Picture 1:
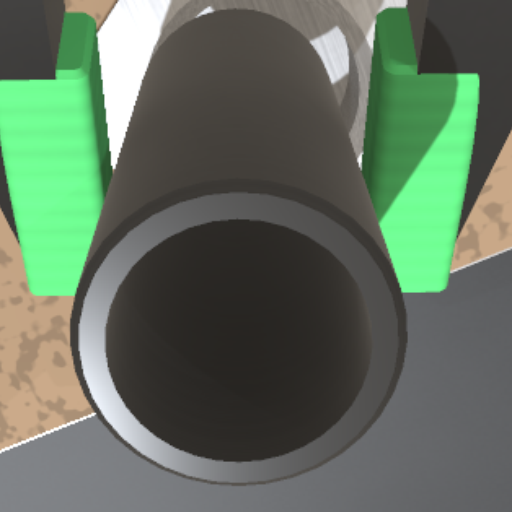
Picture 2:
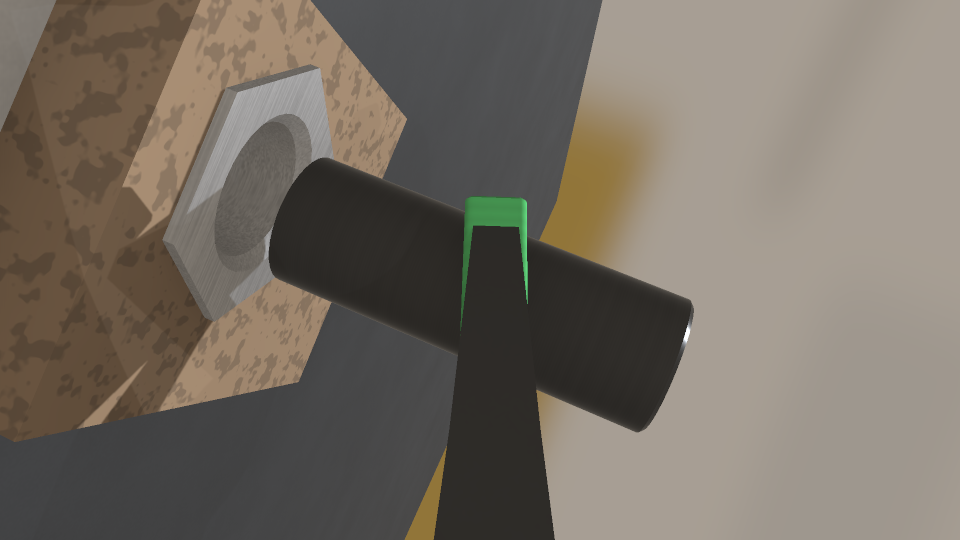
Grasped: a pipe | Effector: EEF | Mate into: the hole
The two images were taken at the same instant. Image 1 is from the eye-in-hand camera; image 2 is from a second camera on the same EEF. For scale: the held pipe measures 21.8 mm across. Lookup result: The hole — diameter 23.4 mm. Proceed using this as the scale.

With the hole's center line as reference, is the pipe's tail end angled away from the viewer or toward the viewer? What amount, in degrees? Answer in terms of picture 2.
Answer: 0°
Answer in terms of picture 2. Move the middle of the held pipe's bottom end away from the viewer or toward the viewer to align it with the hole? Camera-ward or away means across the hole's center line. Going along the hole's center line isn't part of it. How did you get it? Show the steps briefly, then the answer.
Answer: Picture 2: tip at (306, 219), hole at (267, 194)
Picture 1: tip at (235, 111), hole at (261, 99)
Let g be the gap along the axis, d the offset away from picture 2's camera, and s the offset downward in picture 2
s ≈ 1.4 mm
In picture 2 it looks 7.2 mm out along the axis: 0.9 g + 0.45 d = 7.2
In picture 1 it looks -2.9 mm across the axis (right is positive): -0.95 d - 0.3 s = -2.9
Solving: g = 6.7 mm, d = 2.6 mm
=> Toward
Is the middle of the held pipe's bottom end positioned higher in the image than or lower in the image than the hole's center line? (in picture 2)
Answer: Lower
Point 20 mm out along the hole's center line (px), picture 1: (265, 144)
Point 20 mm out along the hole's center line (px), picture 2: (376, 238)
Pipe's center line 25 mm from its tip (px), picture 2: (442, 275)
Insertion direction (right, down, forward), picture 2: [-0.92, -0.37, 0.15]
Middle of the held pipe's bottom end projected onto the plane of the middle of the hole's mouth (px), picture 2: (270, 205)
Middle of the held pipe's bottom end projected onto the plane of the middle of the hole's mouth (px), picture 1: (235, 97)
